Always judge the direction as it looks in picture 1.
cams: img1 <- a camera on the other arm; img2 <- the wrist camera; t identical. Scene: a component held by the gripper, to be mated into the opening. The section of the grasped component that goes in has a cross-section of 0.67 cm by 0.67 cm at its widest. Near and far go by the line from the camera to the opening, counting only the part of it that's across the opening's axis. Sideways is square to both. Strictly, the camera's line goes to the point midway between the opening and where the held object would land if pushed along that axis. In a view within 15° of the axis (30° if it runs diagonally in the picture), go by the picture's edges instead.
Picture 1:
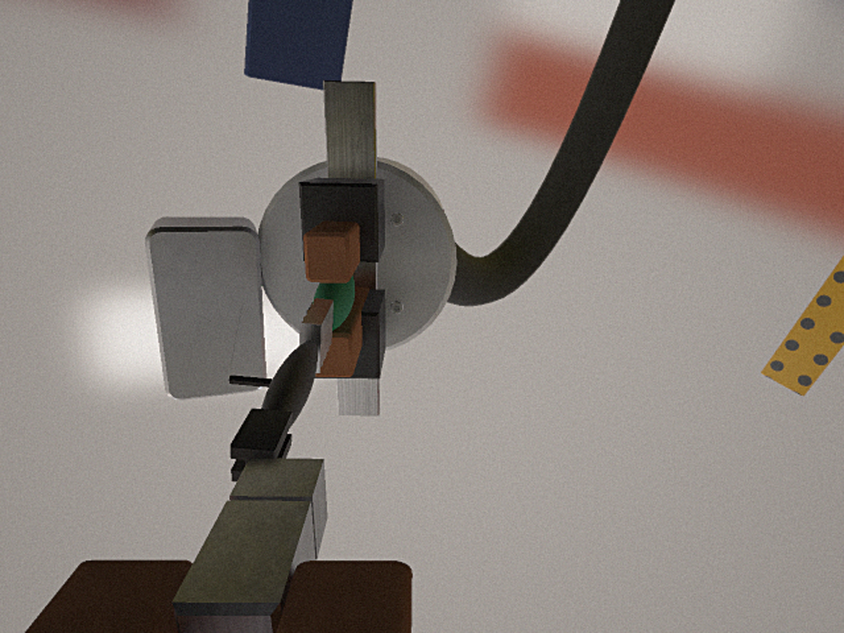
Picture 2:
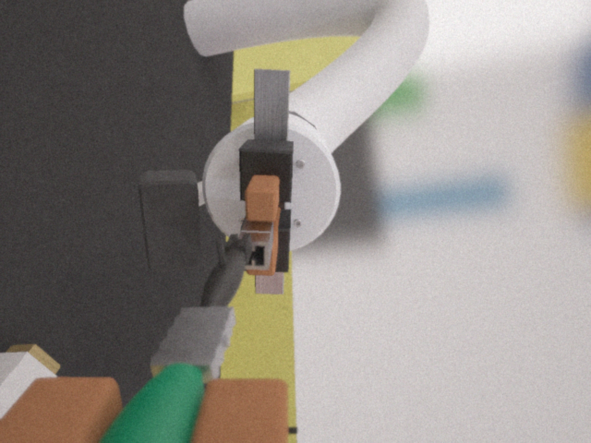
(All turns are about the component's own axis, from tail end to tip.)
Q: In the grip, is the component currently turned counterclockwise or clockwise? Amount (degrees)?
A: Clockwise, 5 deg
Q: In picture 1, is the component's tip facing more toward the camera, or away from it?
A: Toward
